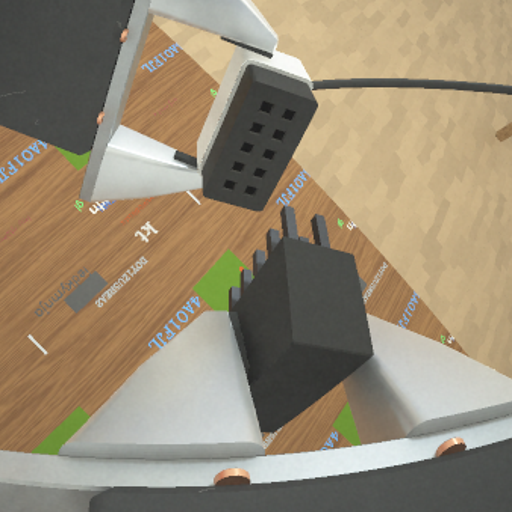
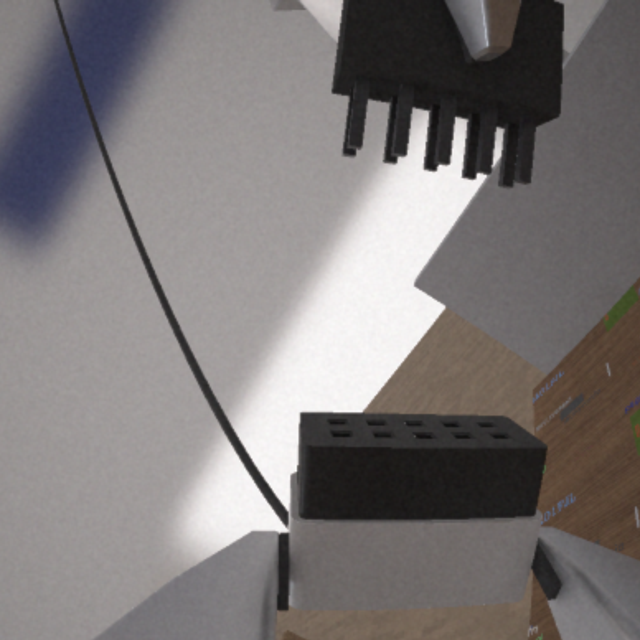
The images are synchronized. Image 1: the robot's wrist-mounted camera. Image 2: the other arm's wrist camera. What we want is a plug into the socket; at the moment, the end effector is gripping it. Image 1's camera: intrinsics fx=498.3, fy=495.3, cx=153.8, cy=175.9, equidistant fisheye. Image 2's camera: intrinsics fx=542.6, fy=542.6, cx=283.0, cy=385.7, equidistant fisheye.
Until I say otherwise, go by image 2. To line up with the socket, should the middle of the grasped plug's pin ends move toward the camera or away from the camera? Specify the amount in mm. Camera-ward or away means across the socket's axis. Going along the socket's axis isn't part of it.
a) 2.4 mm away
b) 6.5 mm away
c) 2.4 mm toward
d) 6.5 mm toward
a

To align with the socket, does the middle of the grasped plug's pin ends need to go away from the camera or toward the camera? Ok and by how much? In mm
Away, 2.4 mm

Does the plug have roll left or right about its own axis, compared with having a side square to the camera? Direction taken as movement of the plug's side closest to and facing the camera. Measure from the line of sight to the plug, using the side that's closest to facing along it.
Right

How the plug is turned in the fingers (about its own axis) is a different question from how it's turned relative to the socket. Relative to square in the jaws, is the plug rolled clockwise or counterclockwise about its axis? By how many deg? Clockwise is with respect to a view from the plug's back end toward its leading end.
Clockwise, 15.6°
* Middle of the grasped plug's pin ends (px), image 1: (273, 256)
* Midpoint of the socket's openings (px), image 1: (258, 152)
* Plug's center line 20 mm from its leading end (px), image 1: (278, 323)
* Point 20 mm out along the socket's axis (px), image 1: (266, 187)
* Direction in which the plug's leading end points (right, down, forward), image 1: [0.10, -0.64, 0.76]
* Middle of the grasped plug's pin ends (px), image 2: (436, 167)
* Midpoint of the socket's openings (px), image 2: (419, 429)
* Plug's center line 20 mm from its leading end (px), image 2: (446, 69)
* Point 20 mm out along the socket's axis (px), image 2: (427, 328)
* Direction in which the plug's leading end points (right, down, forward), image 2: [-0.13, 0.96, 0.23]
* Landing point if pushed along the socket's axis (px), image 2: (421, 432)
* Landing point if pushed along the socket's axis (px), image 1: (252, 149)

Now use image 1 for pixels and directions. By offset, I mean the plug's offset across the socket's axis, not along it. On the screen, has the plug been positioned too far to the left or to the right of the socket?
It has been positioned too far to the left.

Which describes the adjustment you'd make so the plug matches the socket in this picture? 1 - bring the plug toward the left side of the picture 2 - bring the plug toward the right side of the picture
2
